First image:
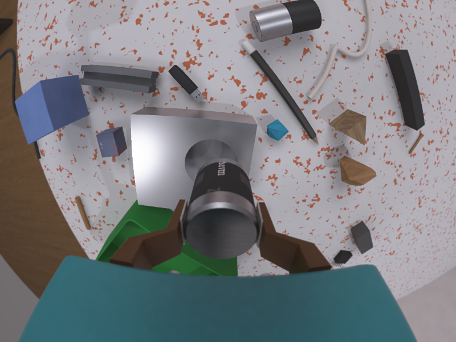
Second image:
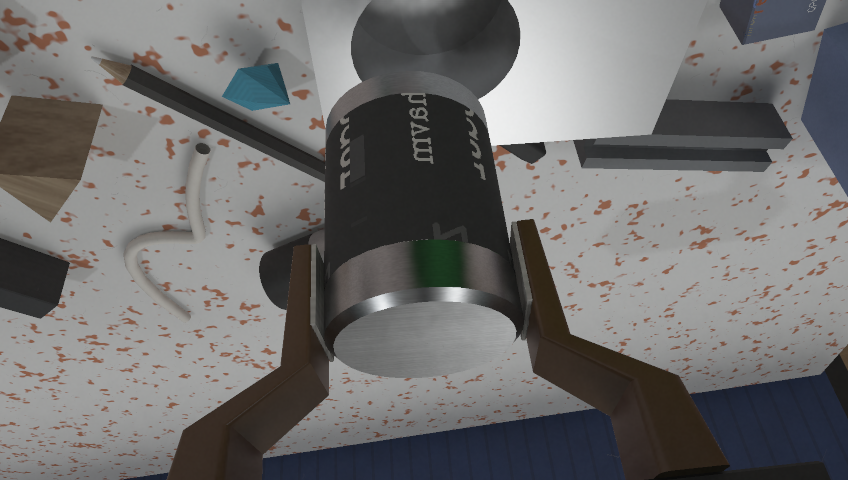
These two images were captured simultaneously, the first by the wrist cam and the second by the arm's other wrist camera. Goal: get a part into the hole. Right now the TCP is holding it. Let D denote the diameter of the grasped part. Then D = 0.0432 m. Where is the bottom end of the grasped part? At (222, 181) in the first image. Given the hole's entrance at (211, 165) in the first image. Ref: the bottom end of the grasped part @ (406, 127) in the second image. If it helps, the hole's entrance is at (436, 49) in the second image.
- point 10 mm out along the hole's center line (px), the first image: (210, 169)
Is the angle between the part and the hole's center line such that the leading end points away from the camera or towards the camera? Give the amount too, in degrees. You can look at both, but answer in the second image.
towards, 1 degree
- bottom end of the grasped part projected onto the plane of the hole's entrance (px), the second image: (398, 53)
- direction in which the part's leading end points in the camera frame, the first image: [-0.04, -0.43, 0.90]
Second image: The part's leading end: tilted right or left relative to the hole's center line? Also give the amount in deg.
0 degrees
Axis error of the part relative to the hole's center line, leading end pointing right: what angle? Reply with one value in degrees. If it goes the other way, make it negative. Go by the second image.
0
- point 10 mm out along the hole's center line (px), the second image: (439, 72)
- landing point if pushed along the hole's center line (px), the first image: (223, 165)
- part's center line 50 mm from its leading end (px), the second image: (420, 289)
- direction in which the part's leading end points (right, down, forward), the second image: [-0.08, -0.83, 0.55]
